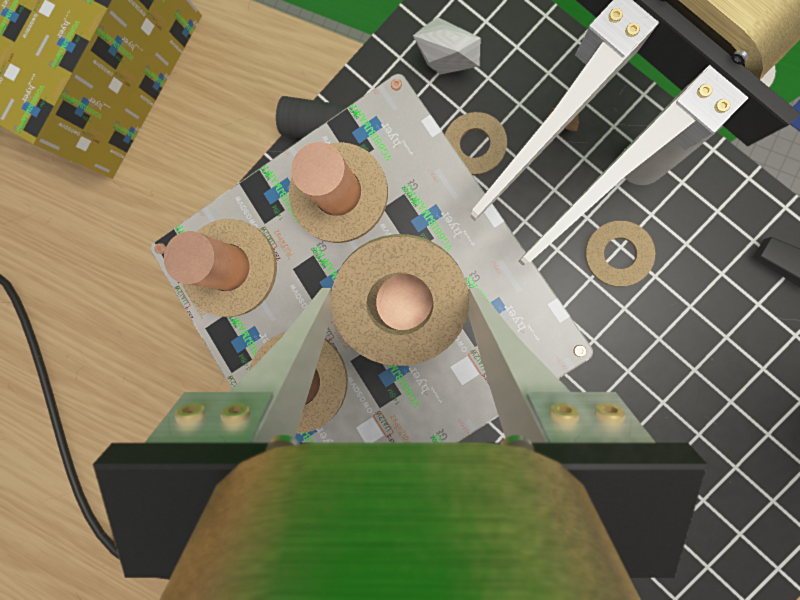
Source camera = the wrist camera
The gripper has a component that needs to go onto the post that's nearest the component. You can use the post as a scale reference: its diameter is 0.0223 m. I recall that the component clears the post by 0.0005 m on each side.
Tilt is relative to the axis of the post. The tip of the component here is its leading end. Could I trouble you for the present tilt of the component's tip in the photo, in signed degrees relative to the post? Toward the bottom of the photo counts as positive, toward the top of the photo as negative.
-24°
